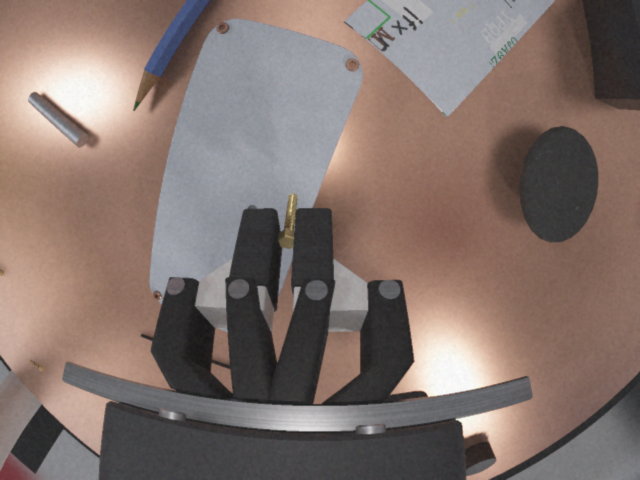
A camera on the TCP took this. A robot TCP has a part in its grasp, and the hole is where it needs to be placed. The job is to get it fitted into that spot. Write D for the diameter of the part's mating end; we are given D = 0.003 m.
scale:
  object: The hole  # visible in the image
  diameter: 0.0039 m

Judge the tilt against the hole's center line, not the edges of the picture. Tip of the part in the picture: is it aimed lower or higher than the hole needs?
higher
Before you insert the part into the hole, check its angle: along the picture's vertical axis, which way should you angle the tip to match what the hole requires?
Down
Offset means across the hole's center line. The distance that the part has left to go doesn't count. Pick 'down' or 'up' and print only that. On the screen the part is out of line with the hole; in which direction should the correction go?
down
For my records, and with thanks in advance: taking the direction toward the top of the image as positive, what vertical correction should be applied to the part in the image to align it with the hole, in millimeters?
-6.7 mm
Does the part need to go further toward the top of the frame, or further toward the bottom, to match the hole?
Further toward the bottom
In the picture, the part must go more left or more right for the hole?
More left
